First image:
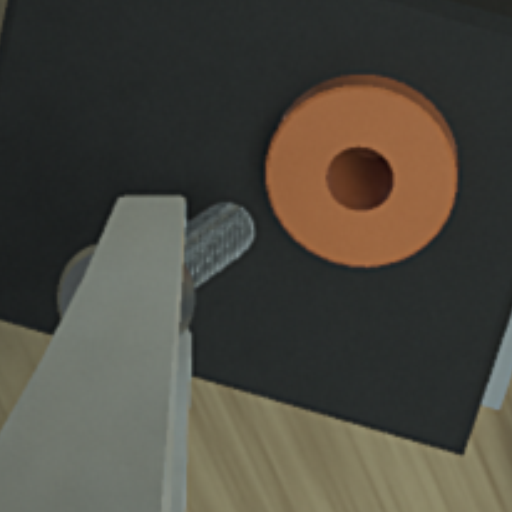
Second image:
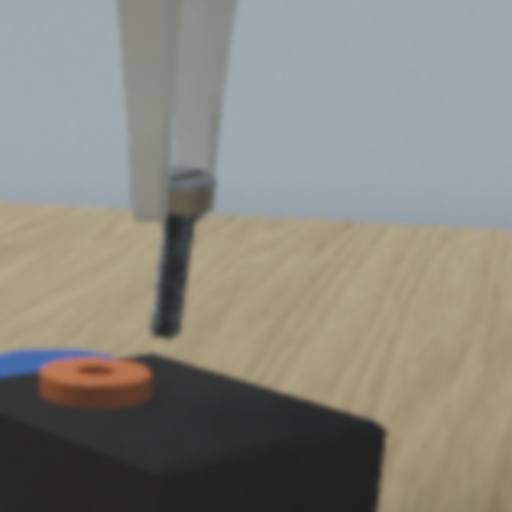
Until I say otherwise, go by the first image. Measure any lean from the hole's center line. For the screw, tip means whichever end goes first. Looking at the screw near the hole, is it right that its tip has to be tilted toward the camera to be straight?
Yes

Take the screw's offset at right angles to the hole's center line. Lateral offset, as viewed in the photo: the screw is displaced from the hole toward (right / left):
Left

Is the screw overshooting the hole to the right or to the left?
left

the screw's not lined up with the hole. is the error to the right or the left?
to the left

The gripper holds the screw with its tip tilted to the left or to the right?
The tip is tilted to the right.

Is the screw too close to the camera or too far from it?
Too far

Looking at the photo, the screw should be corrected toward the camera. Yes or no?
Yes
